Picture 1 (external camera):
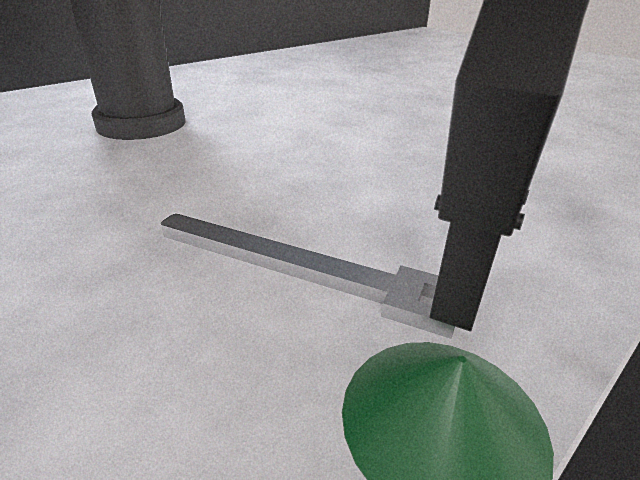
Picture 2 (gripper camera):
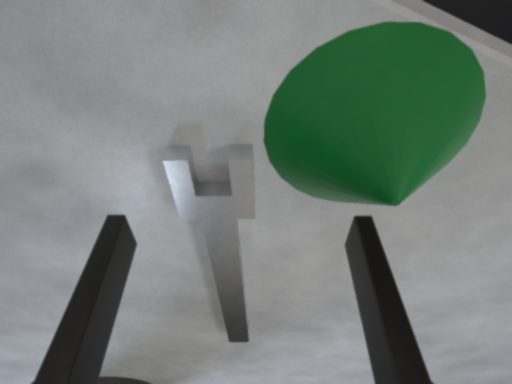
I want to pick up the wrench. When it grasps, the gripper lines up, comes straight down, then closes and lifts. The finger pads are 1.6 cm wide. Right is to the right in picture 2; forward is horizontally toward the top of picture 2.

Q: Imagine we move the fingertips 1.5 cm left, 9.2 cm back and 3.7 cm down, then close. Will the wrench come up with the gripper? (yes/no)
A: yes
